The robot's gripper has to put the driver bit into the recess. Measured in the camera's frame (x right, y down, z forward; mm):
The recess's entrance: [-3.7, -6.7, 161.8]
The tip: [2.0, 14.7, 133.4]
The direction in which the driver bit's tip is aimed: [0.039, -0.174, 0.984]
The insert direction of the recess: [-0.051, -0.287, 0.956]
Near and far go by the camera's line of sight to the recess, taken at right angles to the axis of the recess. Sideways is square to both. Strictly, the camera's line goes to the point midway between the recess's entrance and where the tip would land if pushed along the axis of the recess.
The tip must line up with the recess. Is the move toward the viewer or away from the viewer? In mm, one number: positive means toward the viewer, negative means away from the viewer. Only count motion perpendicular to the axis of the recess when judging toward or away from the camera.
12.8

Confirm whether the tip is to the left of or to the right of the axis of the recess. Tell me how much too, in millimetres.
2.3 mm right

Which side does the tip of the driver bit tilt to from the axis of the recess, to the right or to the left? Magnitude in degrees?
4° right

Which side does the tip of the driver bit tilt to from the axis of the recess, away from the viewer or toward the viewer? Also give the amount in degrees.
7° away
